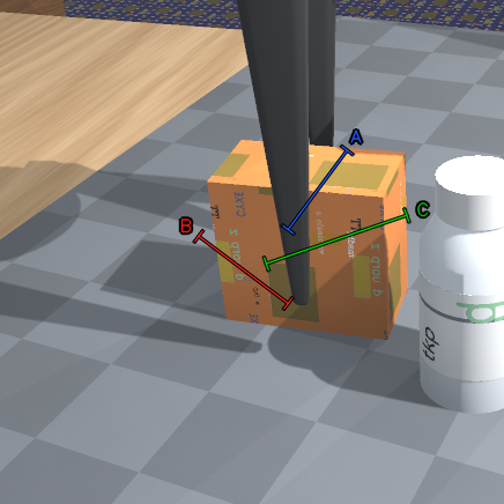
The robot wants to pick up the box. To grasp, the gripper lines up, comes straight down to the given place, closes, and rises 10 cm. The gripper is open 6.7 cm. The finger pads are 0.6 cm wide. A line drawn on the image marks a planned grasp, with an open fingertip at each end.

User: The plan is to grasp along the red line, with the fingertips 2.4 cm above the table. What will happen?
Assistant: It slips out as the fingers close.
